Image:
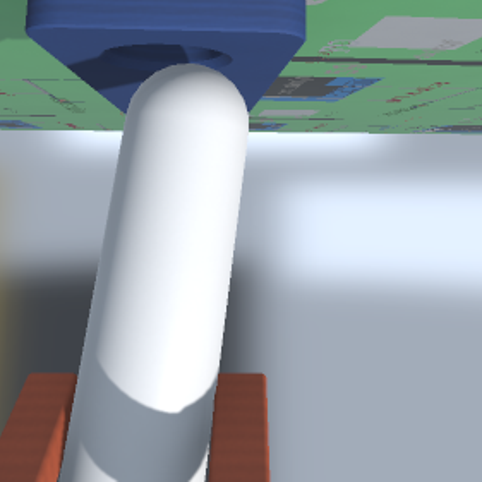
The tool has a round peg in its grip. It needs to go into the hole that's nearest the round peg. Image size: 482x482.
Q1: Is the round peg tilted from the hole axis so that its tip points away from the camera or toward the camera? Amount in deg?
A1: away, 2°

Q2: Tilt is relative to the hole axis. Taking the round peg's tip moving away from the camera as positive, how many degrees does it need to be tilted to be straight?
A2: -2°

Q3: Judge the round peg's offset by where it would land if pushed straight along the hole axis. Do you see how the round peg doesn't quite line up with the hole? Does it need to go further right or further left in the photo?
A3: It needs to go further left.

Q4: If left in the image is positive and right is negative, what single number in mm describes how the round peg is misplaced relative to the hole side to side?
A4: -6.2 mm

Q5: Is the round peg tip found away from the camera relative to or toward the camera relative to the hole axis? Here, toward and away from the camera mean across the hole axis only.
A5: toward

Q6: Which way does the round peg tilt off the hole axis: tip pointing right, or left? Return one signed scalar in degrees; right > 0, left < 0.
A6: 8

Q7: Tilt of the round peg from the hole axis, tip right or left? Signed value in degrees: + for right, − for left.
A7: 8

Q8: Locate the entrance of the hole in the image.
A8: (166, 59)

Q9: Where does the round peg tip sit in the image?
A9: (196, 66)

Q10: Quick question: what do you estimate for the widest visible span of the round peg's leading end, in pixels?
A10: 24 px

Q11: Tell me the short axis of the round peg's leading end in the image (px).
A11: 5 px

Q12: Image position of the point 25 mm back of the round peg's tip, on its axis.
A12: (177, 194)

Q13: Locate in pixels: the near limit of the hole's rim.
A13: (165, 46)

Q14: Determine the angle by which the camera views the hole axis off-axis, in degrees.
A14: 78°

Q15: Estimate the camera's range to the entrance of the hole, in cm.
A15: 11.8 cm

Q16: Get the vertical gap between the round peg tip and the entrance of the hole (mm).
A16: 3.1 mm

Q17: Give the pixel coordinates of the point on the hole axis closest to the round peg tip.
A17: (166, 73)

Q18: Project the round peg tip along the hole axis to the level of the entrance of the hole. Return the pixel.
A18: (197, 51)

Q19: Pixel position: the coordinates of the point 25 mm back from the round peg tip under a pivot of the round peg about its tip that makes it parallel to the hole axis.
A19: (194, 195)
